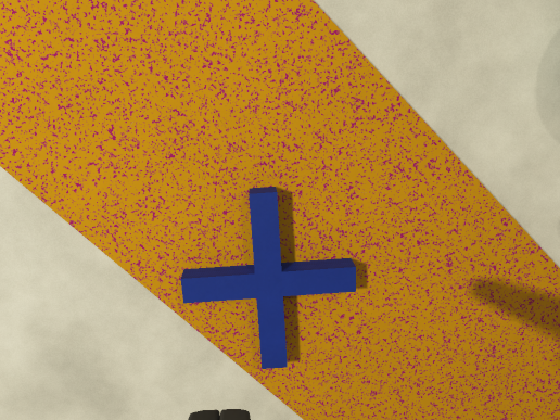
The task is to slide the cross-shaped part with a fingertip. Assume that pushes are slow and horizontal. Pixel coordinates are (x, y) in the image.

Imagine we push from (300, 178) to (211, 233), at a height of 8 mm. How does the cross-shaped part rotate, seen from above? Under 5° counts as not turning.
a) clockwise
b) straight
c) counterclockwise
c
